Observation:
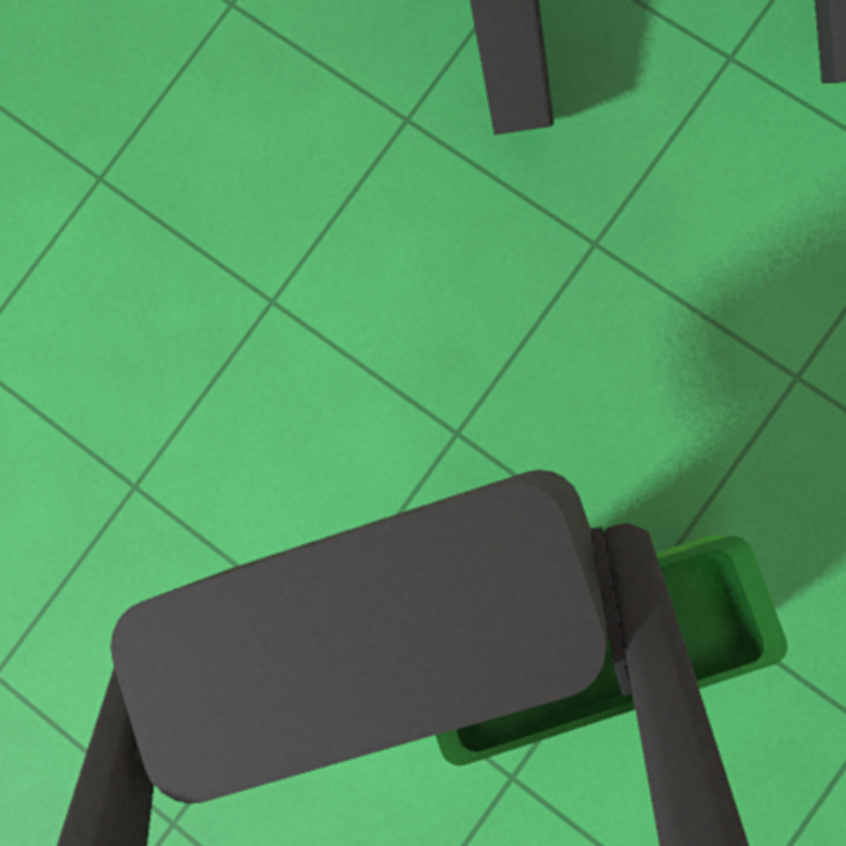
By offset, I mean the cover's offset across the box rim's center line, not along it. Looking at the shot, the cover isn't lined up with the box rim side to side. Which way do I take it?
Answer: Right
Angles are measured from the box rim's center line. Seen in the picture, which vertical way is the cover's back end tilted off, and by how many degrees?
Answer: Down, 8°
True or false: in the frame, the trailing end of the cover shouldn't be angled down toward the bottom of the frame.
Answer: True
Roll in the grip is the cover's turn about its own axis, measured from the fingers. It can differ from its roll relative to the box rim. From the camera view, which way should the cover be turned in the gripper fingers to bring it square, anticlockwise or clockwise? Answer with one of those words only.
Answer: clockwise
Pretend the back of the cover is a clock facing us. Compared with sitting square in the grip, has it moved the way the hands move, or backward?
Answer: It has moved backward, 5°.
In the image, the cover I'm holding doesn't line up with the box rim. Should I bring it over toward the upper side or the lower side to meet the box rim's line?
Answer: lower
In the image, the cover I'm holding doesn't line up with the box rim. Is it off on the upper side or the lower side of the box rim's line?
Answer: upper
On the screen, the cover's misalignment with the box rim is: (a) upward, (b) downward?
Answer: (a) upward
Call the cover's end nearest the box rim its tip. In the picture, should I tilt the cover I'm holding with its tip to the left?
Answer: Yes
